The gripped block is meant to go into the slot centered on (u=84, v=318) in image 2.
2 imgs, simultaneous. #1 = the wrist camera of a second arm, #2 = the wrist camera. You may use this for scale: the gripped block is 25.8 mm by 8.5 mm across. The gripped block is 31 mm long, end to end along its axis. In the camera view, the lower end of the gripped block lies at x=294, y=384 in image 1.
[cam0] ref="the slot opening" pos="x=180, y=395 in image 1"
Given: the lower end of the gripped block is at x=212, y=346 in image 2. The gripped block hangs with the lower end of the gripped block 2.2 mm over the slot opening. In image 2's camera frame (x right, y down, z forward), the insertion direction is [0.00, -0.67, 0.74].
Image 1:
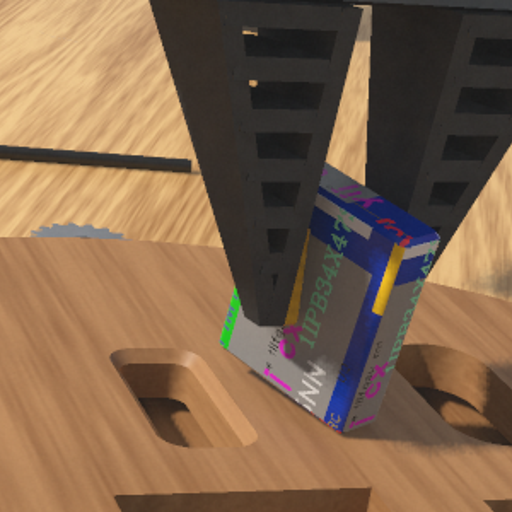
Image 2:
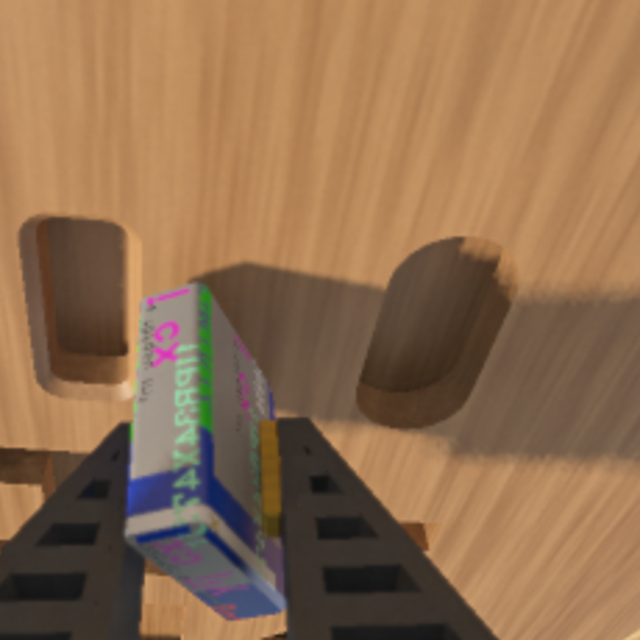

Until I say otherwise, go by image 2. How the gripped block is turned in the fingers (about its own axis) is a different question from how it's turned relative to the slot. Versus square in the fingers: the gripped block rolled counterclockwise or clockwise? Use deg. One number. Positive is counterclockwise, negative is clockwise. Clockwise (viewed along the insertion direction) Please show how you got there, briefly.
Across its leading end, its midline runs from x=187, y=353 to x=236, y=340
Square in the fingers, that would run from x=185, y=347 to x=238, y=345
So it's rolled about 20° counterclockwise
Answer: 20

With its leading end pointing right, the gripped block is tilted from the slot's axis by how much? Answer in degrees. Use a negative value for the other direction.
-4

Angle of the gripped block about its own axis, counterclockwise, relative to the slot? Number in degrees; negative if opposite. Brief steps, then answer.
Across its leading end, its midline runs from x=187, y=353 to x=236, y=340
Matched to the slot, that would run from x=185, y=345 to x=238, y=347
So it's rolled about 27° counterclockwise
Answer: 27

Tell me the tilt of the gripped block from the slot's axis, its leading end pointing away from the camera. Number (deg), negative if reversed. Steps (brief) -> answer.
If it were straight, the gripped block would be seen about 44° from end-on
It's seen about 52° from end-on
Its back end leans 52 - 44 = 8° away from the camera, so its leading end points towards the camera
Answer: -8

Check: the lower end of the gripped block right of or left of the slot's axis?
Right

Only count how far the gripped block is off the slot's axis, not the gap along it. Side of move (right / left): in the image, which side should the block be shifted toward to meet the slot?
Left
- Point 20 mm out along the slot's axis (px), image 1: x=200, y=264
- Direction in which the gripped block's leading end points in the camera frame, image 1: [-0.22, 0.81, 0.54]
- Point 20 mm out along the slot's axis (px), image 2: x=55, y=439
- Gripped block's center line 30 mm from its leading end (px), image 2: x=215, y=574
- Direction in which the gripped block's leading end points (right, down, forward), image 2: [-0.04, -0.77, 0.63]
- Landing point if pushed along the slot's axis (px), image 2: x=212, y=335
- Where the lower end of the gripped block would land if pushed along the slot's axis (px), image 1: x=292, y=397
